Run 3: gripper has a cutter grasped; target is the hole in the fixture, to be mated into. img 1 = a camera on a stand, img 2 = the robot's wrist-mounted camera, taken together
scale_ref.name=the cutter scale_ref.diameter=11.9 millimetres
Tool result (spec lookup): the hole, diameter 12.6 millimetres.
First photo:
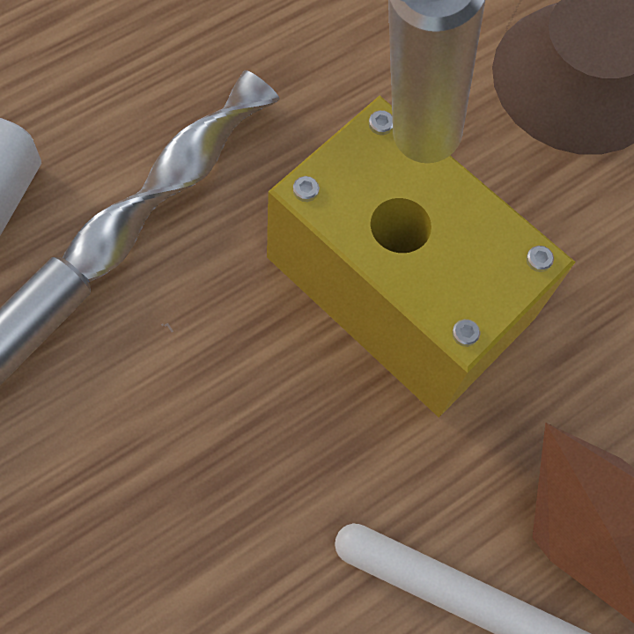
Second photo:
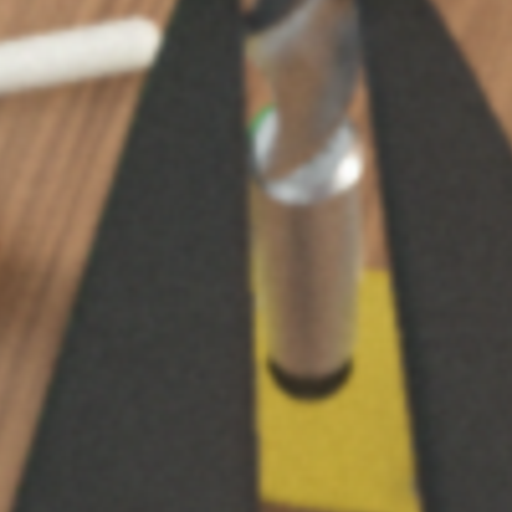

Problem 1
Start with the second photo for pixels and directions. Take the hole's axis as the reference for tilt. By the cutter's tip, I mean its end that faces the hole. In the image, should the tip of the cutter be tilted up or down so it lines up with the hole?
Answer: up
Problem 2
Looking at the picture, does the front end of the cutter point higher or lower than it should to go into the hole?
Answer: lower
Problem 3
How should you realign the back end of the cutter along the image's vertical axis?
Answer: Tilt it down
